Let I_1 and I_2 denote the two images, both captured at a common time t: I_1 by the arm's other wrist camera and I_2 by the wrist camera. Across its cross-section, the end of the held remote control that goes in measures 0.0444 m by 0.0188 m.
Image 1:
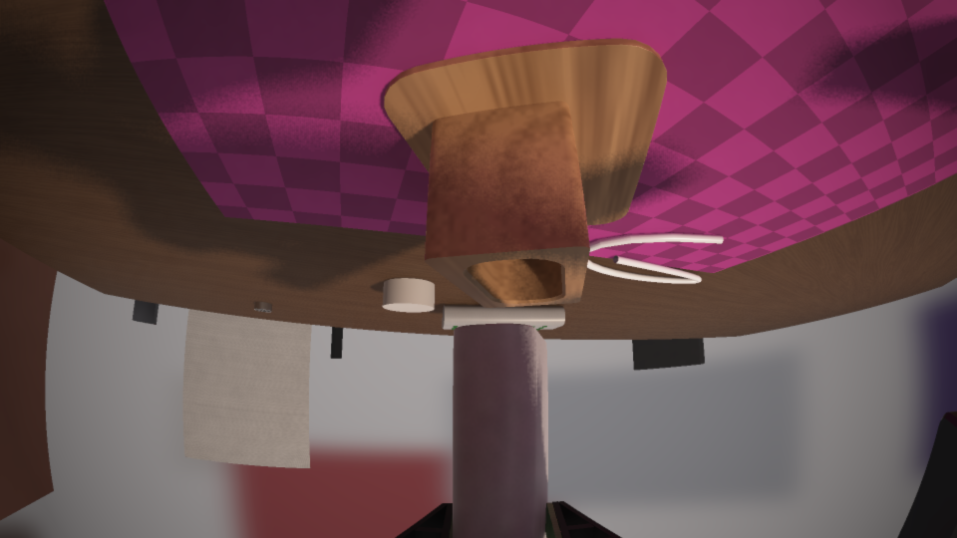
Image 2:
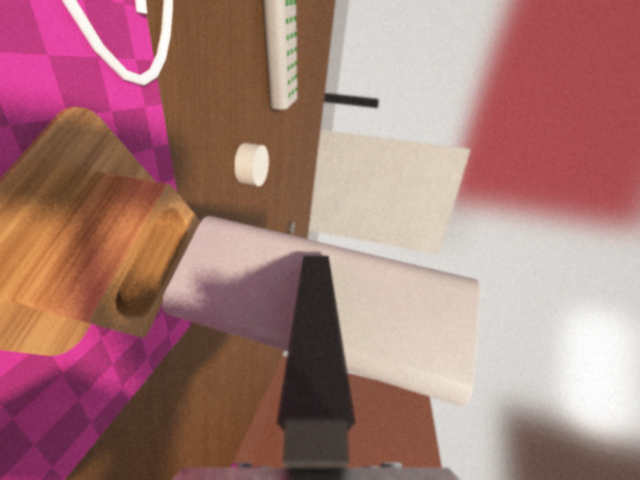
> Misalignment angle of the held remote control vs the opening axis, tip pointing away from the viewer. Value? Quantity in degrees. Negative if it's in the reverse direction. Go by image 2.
1
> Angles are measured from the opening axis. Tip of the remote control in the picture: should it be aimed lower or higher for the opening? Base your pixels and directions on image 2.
lower
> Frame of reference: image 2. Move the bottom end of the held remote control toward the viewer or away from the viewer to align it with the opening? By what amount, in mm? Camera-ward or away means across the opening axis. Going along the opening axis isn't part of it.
5.7 mm toward
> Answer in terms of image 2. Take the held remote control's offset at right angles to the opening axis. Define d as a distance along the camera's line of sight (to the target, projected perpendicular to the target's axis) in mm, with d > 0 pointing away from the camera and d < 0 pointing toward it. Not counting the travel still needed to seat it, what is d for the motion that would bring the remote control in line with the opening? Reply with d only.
-5.7
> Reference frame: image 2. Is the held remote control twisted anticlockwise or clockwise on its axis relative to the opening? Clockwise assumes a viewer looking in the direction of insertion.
Anticlockwise
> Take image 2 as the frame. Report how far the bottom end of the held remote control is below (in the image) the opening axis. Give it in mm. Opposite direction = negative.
-2.3
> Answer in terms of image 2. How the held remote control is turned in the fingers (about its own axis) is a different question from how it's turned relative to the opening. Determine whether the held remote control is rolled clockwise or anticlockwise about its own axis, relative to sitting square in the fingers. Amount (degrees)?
14° anticlockwise
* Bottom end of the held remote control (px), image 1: (506, 337)
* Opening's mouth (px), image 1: (521, 286)
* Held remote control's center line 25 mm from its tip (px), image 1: (507, 430)
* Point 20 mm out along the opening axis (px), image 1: (524, 363)
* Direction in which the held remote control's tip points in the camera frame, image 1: [0.00, -0.95, 0.32]
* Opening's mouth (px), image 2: (156, 261)
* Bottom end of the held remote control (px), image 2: (193, 263)
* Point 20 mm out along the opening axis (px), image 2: (200, 271)
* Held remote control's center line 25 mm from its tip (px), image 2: (246, 278)
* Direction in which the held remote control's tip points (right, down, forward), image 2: [-0.96, -0.23, 0.18]
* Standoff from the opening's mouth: 12.8 mm
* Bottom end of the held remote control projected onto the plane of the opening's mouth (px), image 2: (166, 258)
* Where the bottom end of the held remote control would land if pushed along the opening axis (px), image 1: (505, 290)
